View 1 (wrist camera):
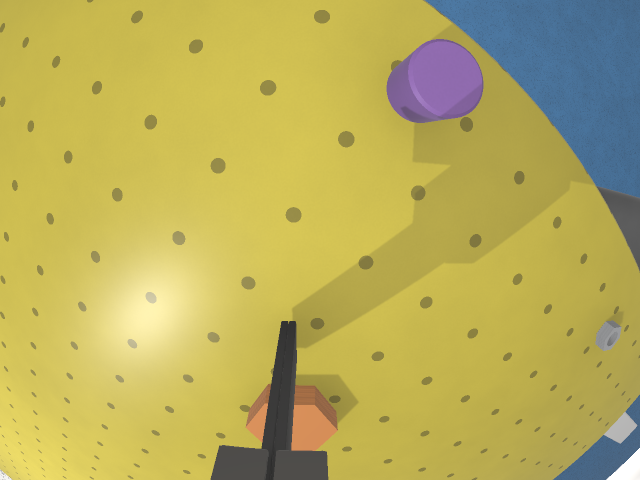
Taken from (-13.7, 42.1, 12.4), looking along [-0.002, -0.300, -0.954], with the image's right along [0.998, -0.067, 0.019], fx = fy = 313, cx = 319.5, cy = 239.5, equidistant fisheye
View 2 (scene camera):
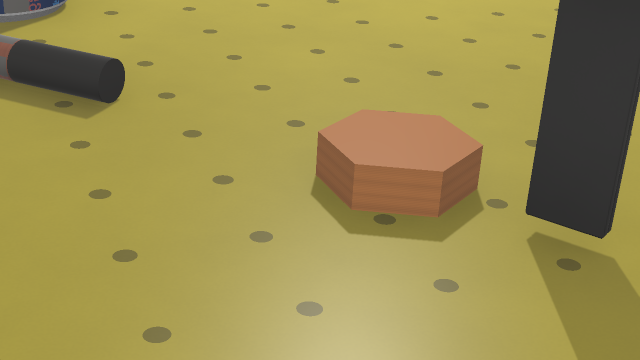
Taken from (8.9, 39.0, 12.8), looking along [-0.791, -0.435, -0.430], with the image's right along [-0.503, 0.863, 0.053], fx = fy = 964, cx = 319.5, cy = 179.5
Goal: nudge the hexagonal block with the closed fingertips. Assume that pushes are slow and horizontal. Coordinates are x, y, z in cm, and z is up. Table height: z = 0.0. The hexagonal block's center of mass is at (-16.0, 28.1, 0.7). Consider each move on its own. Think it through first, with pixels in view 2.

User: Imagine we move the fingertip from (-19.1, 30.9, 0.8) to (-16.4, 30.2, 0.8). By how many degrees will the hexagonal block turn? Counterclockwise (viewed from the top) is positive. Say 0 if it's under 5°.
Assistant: Center of mass: (398, 160)
Path: (519, 146) to (468, 169)
Looking along the push, its line passes 2.0 cm left of the center of mass.
Pushing on the left turns it clockwise.
Answer: -16

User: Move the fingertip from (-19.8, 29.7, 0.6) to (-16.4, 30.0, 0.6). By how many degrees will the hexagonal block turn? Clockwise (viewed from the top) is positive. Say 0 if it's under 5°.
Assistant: Center of mass: (398, 160)
Path: (492, 137) to (460, 174)
Looking along the push, its line passes 1.9 cm left of the center of mass.
Pushing on the left turns it clockwise.
Answer: 18

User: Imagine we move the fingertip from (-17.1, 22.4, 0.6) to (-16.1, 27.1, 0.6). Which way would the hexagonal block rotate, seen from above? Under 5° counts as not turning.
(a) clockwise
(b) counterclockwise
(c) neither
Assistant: Center of mass: (398, 160)
Path: (262, 111) to (372, 153)
The line of the push goes through the center of mass.
That leaves almost no lever to turn it.
Answer: c
